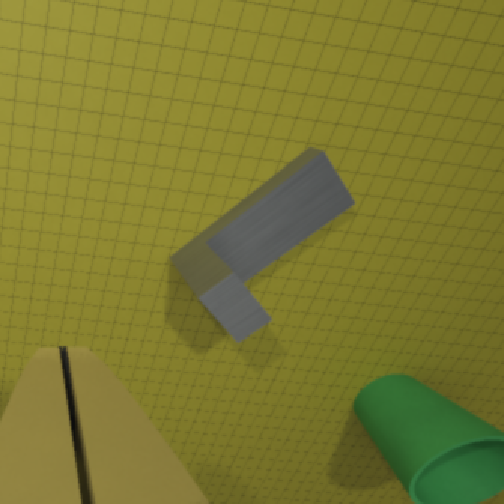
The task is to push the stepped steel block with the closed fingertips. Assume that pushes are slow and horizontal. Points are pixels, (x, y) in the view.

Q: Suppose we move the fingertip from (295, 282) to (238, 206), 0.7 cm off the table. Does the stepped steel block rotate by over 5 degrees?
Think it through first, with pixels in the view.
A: In the view, it goes mostly up.
The center of mass is at (242, 255). Projected to the push's height, it's at (234, 248).
The push's line passes right of the center of mass.
Pushing up, right of the center of mass, turns it counterclockwise.
Answer: Yes
